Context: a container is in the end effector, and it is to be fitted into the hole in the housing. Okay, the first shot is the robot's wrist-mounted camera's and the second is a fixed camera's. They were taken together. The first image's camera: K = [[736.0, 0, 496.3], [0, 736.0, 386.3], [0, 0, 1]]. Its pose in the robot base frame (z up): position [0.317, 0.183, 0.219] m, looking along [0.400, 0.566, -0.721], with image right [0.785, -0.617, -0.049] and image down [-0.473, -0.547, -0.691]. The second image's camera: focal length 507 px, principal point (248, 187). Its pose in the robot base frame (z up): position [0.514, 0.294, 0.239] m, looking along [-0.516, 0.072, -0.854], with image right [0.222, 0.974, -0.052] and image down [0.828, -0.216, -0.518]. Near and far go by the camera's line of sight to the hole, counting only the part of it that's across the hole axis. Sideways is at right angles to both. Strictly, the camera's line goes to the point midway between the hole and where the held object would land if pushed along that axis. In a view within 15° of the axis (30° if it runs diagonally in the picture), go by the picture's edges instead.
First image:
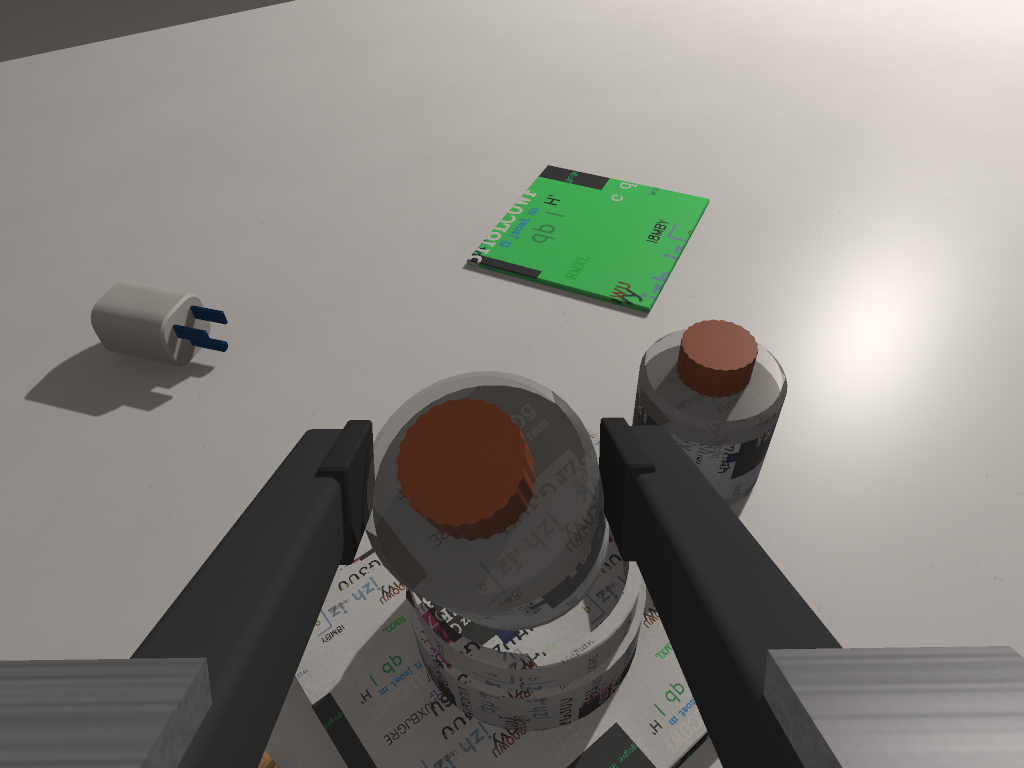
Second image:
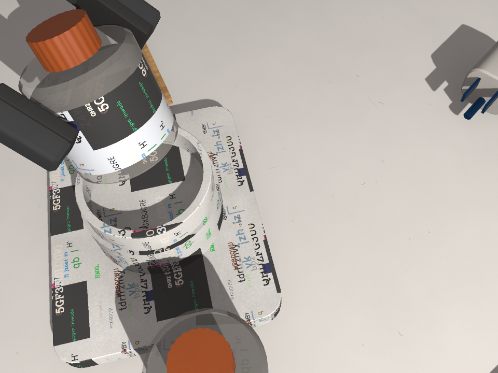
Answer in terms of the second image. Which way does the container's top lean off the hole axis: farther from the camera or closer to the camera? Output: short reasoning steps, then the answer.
If it were straight, the container would be seen about 39° from end-on
It's seen about 60° from end-on
Its top leans 60 - 39 = 21° farther from the camera, so its leading end points closer to the camera
Answer: Farther

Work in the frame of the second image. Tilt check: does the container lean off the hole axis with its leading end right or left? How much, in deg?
Right, 6 degrees

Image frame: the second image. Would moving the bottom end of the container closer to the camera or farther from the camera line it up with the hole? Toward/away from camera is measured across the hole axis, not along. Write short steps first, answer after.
The second image: leading end at (129, 149), hole at (143, 176)
The first image: leading end at (514, 532), hole at (523, 552)
Let g be the gap along the axis, d the offset away from the second image's camera, and s the offset to the right in the second image
s ≈ -0.8 mm
In the second image it looks 12.9 mm out along the axis: 0.58 g + 0.81 d = 12.9
In the first image it looks 5.0 mm out along the axis: 0.52 g - 0.66 d + 0.55 s = 5.0
Solving: g = 16.1 mm, d = 4.4 mm
Answer: Closer
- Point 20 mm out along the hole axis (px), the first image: (522, 509)
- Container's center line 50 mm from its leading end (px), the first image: (471, 474)
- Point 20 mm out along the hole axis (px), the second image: (132, 150)
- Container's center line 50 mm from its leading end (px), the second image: (68, 47)
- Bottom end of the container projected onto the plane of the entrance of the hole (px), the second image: (138, 169)
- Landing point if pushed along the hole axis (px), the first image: (515, 565)

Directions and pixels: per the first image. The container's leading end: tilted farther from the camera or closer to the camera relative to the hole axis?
Farther

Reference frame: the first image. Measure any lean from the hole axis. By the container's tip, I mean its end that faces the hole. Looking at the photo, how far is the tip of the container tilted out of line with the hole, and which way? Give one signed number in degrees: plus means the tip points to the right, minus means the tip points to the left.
8°

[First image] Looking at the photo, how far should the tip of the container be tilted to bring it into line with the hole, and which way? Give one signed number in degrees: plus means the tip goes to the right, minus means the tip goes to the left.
-8°
